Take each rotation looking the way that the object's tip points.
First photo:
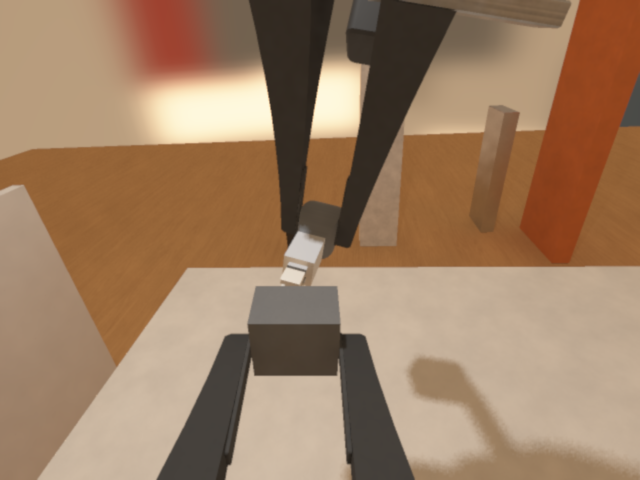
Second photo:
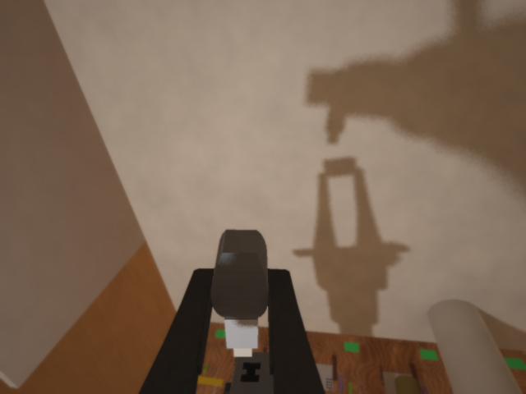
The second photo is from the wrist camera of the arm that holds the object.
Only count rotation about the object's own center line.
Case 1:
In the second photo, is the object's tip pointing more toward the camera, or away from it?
Away

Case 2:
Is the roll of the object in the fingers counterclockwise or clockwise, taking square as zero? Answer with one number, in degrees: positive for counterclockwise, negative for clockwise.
0.0
